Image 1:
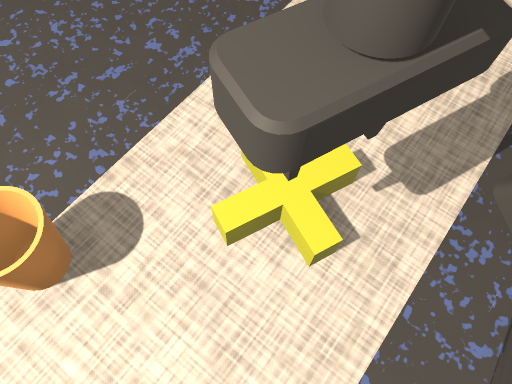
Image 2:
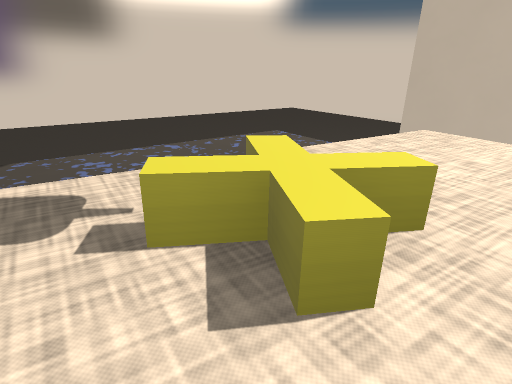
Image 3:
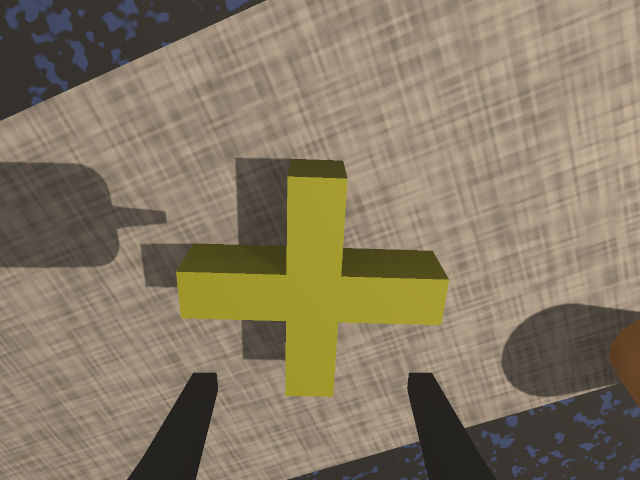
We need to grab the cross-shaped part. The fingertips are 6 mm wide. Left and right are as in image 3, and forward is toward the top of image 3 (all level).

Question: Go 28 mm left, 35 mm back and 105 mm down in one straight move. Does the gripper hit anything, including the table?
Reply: Yes.
